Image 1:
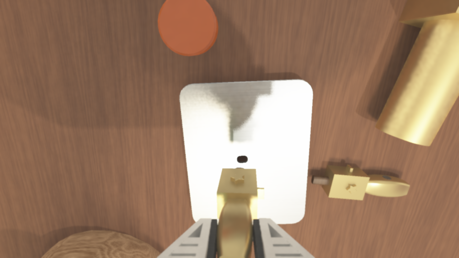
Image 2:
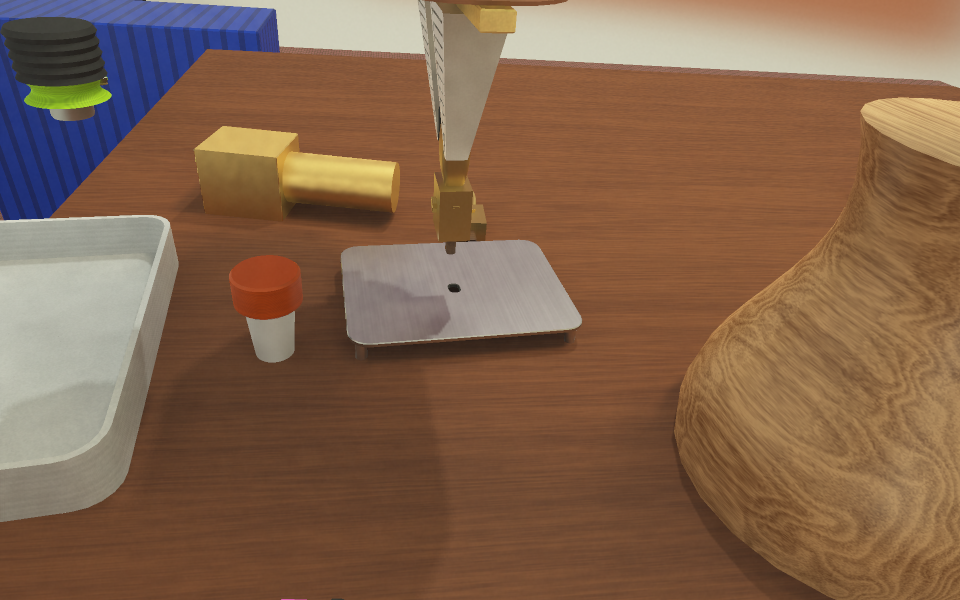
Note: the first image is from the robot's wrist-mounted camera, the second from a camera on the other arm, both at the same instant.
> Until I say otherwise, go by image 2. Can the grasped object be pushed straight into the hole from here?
No. Swing the grasped object's rear end 4 deg away from the camera, pivoting on its leading end. Move the grasped object 2.9 mm right and 2.9 mm away from the camera. Then slide it straight in.
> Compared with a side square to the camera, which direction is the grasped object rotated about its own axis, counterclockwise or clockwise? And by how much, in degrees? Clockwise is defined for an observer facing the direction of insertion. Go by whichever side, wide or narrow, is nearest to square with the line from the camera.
Hard to tell from this view: somewhere between 13 deg clockwise and 20 deg counterclockwise. A closer look or another angle would help.
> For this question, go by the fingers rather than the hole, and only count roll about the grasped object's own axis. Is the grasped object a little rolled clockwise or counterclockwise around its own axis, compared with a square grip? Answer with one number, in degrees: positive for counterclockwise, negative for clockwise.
0
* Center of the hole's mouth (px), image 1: (242, 159)
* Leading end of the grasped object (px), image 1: (239, 170)
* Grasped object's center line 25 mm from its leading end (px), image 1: (238, 194)
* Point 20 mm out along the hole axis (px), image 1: (243, 174)
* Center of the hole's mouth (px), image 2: (454, 288)
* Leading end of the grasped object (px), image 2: (450, 250)
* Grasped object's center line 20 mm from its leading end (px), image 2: (451, 212)
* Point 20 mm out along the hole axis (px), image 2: (456, 251)
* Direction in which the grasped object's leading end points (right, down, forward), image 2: [-0.06, 0.79, 0.61]
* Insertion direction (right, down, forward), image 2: [-0.08, 0.83, 0.56]
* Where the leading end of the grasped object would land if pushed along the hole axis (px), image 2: (447, 290)
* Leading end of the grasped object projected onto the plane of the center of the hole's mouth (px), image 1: (238, 154)
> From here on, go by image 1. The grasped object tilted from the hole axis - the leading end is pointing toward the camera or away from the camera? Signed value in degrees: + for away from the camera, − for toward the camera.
2
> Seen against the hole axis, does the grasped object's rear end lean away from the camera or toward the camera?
Toward
